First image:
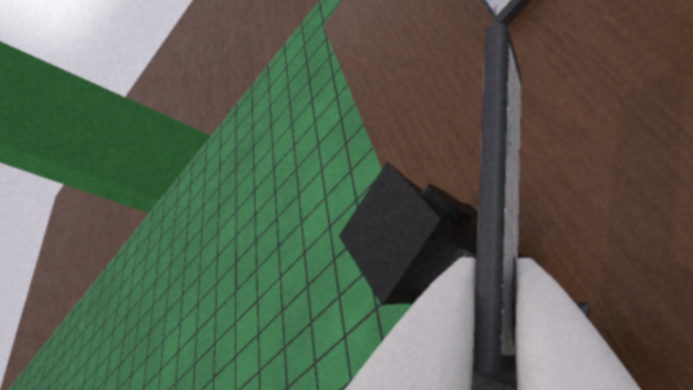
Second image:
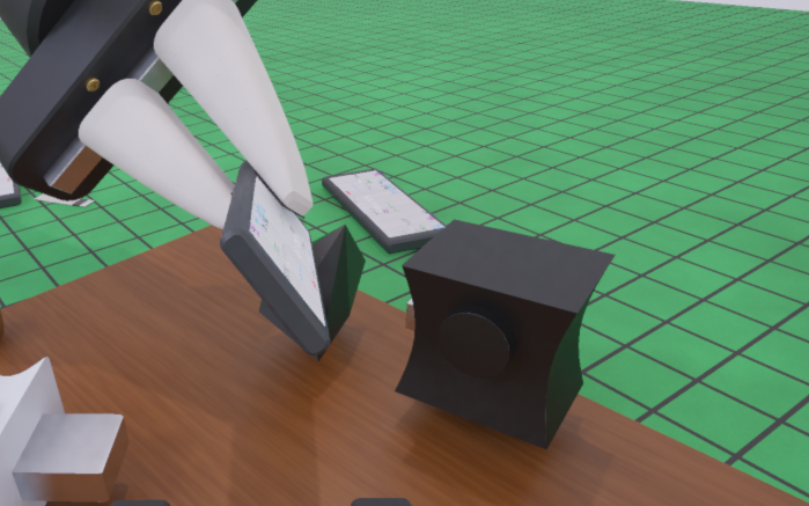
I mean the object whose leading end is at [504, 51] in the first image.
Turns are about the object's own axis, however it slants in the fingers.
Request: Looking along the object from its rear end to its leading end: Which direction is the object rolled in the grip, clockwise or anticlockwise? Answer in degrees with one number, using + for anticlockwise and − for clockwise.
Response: 8.8
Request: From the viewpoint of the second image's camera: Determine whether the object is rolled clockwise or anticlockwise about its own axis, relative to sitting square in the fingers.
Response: Clockwise
